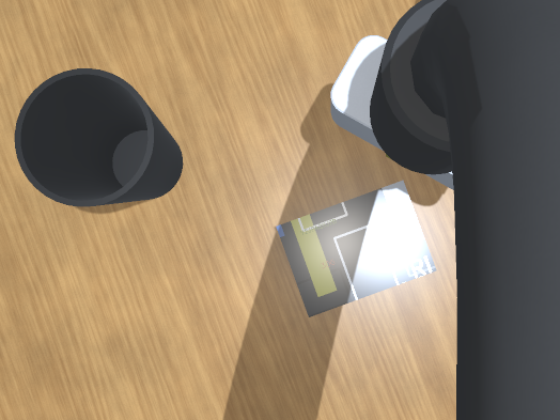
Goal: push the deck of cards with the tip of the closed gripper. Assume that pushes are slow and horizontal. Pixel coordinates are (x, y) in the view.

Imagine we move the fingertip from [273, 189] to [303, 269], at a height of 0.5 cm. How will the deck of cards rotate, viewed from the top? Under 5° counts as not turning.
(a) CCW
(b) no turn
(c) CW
a
